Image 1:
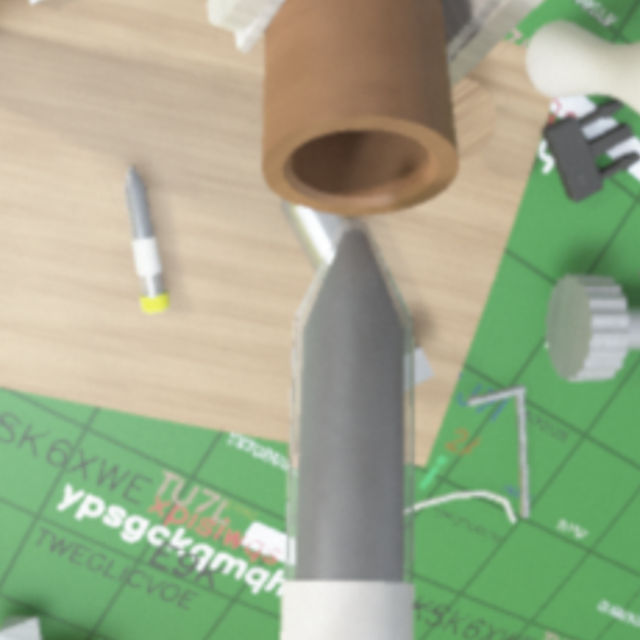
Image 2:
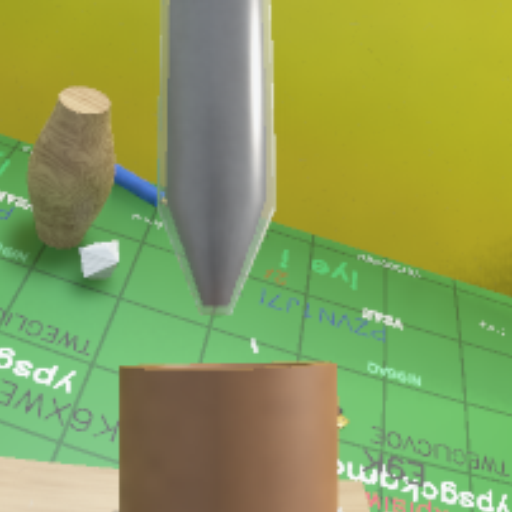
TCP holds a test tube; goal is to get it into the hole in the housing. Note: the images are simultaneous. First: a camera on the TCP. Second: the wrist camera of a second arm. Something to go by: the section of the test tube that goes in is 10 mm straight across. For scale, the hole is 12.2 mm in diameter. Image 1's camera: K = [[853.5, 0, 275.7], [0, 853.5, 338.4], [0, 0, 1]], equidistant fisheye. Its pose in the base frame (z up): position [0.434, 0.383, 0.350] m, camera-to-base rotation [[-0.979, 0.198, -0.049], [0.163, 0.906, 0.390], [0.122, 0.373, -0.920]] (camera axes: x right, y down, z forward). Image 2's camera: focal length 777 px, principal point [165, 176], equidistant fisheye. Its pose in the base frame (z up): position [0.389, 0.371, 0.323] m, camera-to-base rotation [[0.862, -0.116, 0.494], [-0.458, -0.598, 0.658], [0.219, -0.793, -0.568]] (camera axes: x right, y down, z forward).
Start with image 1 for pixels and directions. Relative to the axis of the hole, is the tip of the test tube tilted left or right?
right
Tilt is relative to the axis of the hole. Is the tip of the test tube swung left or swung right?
It's swung right.
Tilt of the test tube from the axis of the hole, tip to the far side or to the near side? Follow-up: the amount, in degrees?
0 degrees
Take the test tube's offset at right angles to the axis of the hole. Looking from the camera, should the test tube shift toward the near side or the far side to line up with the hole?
Near side
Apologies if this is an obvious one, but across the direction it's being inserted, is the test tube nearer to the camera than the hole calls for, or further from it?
further
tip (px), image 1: [354, 226]
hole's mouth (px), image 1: [360, 170]
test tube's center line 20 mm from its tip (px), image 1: [351, 454]
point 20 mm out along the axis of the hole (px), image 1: [366, 395]
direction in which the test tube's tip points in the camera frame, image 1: [0.04, -0.95, 0.32]
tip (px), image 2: [215, 315]
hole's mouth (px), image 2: [227, 365]
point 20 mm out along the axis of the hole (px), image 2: [223, 120]
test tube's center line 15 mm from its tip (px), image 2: [216, 139]
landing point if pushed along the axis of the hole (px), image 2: [215, 365]
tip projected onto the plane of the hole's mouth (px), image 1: [353, 185]
